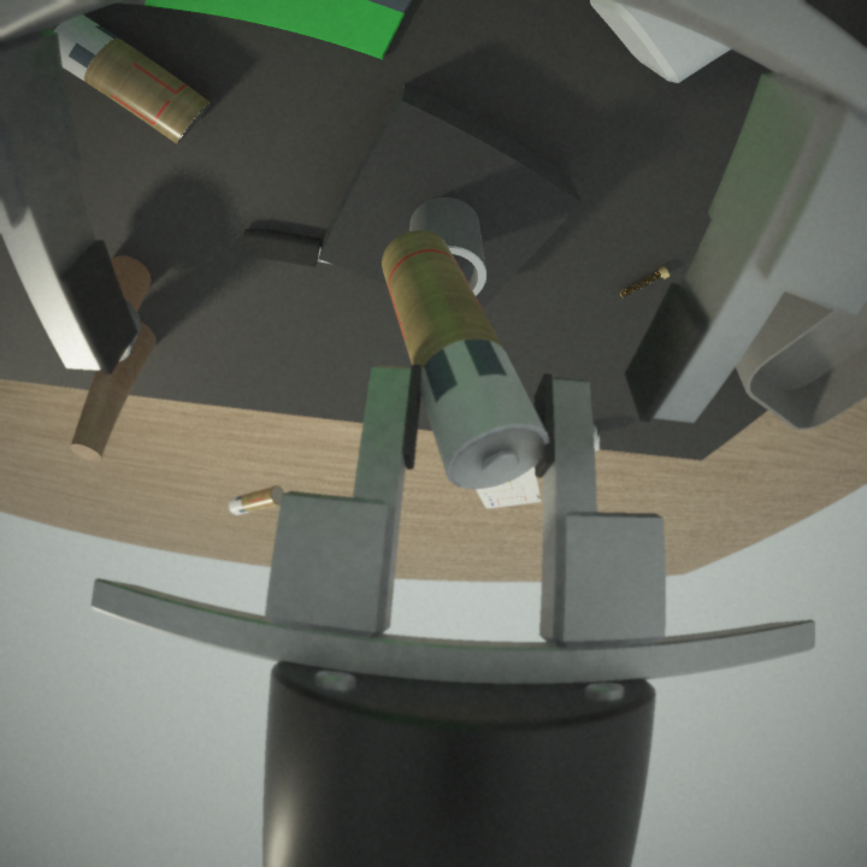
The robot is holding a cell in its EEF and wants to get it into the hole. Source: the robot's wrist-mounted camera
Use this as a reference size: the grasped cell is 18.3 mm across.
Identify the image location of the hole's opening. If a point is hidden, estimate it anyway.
(446, 278)

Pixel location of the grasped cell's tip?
(415, 259)

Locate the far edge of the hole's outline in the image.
(446, 300)

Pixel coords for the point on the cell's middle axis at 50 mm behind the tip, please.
(473, 395)

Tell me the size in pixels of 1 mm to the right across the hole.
3.3

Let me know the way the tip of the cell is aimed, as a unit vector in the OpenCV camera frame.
[-0.24, -0.76, 0.61]

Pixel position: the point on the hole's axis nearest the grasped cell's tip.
(447, 300)

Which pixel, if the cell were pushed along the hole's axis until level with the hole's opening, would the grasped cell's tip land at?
(416, 238)

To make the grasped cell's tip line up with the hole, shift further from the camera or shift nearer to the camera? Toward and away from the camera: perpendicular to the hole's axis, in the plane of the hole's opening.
further

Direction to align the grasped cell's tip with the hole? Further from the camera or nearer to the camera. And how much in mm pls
further, 15.2 mm

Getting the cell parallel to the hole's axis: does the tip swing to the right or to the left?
right

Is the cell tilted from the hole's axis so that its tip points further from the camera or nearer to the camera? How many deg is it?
further, 7.0°

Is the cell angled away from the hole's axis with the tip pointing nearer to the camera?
no

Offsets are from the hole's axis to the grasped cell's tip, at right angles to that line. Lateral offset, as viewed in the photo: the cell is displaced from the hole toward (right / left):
Left

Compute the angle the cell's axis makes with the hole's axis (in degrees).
15.3°
